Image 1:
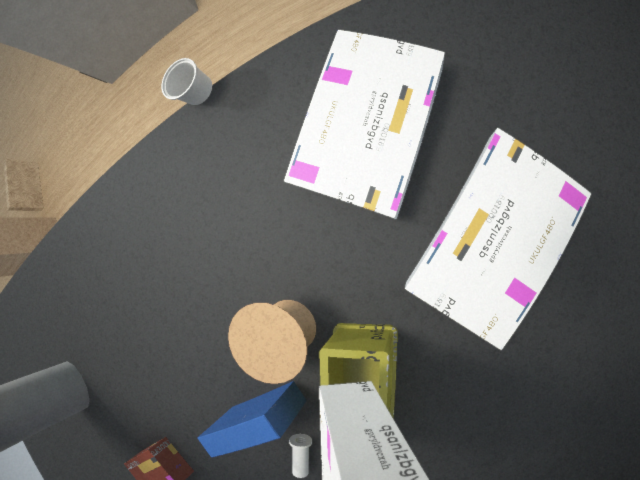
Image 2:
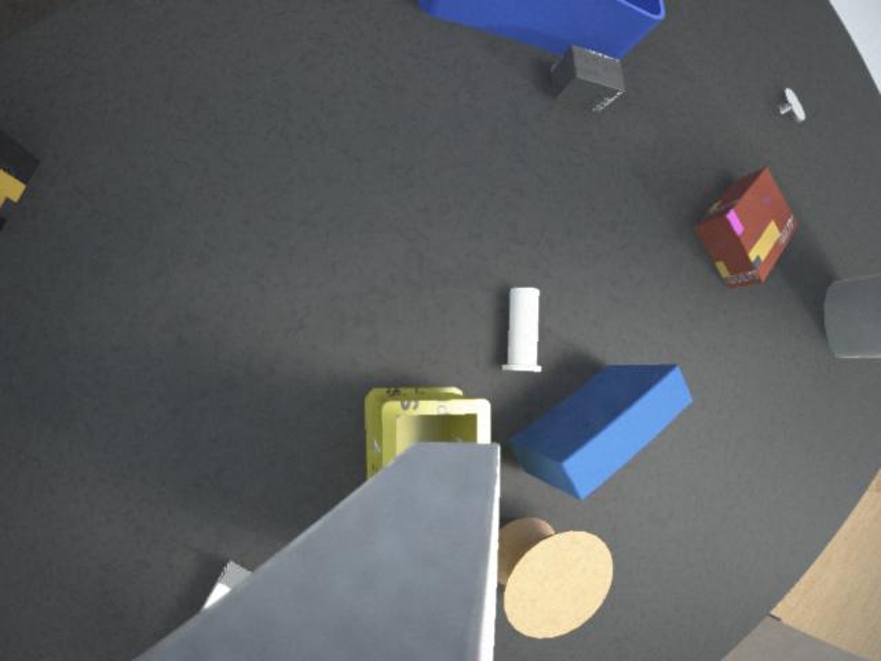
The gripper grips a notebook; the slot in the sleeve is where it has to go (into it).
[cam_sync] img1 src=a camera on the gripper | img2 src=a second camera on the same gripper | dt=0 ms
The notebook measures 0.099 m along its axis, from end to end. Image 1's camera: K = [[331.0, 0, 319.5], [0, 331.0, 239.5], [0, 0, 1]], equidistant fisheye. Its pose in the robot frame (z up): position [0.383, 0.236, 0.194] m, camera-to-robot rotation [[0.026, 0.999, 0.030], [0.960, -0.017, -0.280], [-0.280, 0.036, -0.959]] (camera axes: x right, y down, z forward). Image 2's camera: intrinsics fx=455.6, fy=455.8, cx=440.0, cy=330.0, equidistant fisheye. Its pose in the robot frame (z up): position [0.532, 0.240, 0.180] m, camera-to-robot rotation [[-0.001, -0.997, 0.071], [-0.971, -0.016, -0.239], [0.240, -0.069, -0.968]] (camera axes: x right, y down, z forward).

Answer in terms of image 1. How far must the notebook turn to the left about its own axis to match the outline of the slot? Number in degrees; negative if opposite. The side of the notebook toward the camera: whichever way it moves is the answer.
0

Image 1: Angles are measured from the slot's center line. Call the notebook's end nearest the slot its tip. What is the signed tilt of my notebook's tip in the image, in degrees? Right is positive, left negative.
-21°

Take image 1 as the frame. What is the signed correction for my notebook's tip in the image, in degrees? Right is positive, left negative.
21°

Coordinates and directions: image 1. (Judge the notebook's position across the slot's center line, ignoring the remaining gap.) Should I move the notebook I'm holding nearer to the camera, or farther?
I should move it farther.

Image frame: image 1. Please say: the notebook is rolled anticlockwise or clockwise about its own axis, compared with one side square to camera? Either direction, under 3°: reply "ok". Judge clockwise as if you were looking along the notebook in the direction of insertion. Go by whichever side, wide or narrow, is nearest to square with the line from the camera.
Clockwise

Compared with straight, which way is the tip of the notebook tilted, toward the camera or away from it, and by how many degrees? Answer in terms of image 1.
Away from the camera, 6°

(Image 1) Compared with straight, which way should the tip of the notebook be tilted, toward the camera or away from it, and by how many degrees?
Toward the camera, 6°
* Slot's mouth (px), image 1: (353, 415)
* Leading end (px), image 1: (345, 443)
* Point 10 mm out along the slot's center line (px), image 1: (349, 425)
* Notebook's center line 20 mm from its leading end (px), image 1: (353, 470)
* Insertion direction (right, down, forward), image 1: [0.28, -0.04, 0.96]
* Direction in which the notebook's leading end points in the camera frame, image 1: [-0.10, -0.03, 0.99]
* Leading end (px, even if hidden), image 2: (455, 557)
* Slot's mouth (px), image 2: (437, 517)
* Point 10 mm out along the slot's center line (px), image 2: (445, 527)
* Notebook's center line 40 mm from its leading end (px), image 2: (432, 638)
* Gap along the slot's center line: 28.2 mm
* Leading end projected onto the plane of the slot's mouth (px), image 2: (432, 523)
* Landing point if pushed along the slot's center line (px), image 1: (356, 413)

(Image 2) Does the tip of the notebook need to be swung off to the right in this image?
No.

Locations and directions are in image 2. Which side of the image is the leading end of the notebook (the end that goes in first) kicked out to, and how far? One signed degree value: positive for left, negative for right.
-22°
